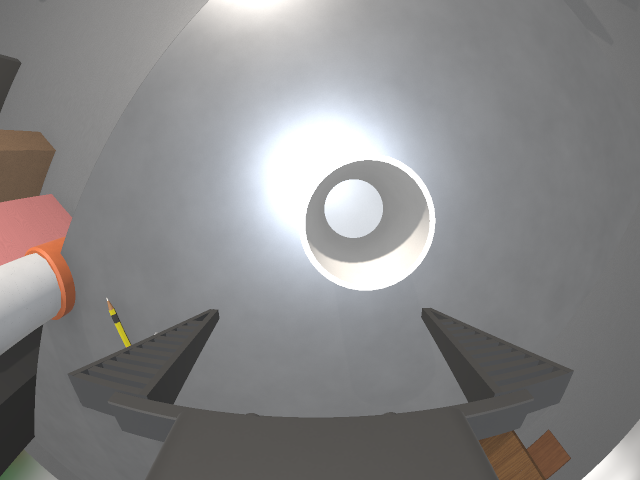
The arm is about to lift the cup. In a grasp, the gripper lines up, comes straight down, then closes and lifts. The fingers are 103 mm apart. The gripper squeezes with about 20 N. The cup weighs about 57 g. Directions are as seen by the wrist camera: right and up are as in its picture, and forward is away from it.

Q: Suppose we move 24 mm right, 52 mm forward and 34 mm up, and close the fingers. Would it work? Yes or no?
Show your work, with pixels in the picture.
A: Open fingertips: [278, 245] and [430, 243]
Their height above the table: 47 mm
Way in: clear.
The fingers overlap it by 31 mm from their tips.
Width at the pads: 70 mm
Once gripped, the pads press on it about 15° from head-on.
Weight: about 57 g
Center of mass: [359, 214], 19 mm horizontally from the middle of where it's gripped
The pads can hold that.
Answer: Yes

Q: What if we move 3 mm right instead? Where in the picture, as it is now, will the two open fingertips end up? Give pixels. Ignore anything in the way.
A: [223, 313] and [426, 311]

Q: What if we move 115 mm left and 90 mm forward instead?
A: [136, 281] and [241, 285]
